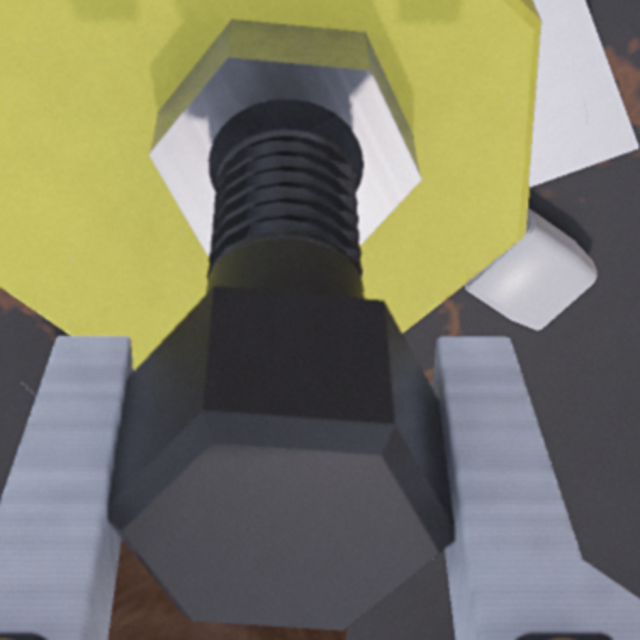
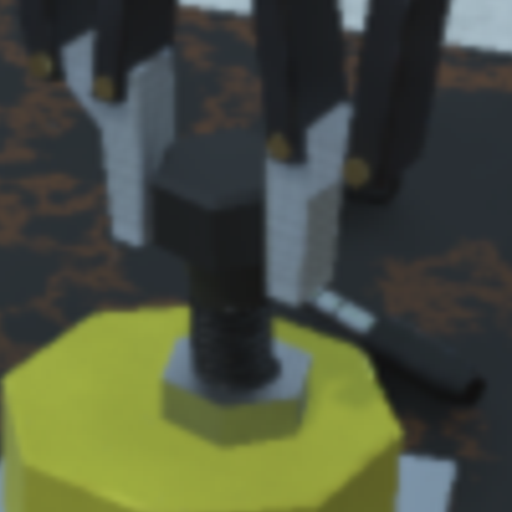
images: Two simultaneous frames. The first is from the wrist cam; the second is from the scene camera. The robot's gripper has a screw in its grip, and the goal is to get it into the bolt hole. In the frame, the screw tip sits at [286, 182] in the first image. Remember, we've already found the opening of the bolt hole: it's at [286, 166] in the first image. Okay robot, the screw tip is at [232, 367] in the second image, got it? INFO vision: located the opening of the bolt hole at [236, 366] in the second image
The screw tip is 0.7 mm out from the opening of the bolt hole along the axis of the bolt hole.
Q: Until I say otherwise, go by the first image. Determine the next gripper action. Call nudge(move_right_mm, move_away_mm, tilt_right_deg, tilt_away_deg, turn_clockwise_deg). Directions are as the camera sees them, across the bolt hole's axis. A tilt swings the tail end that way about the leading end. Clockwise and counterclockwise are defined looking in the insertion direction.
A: nudge(0.0, -1.5, 0, -4, 0)
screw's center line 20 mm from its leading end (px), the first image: [284, 312]
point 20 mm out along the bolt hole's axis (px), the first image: [285, 282]
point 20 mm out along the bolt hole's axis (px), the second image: [239, 275]
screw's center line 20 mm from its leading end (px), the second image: [230, 278]
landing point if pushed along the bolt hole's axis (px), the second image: [232, 370]
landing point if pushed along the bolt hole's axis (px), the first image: [286, 178]
